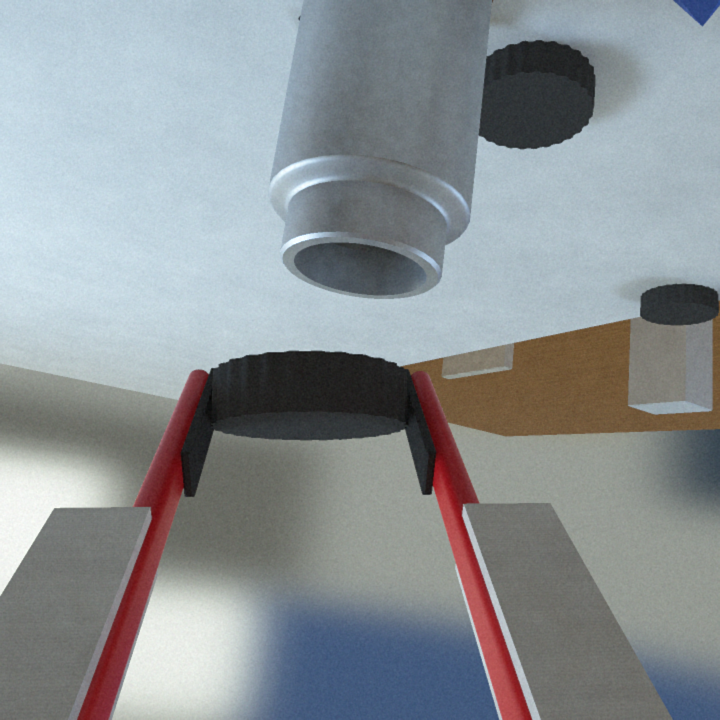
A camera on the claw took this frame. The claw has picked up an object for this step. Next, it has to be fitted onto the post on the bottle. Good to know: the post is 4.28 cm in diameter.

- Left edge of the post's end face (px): (282, 259)
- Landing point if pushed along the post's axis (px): (327, 266)
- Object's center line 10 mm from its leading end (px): (310, 415)
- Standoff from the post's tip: 29.5 mm
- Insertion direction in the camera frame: [0.13, -0.96, 0.23]
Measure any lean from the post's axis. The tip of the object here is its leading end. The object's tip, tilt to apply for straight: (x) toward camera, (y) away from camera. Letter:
x
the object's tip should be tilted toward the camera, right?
yes
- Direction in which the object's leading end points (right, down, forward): [-0.01, -0.97, 0.25]
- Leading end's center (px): (310, 375)
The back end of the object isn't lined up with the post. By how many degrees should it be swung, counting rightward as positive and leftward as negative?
-8°
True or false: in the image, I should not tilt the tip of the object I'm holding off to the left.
True
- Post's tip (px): (360, 271)
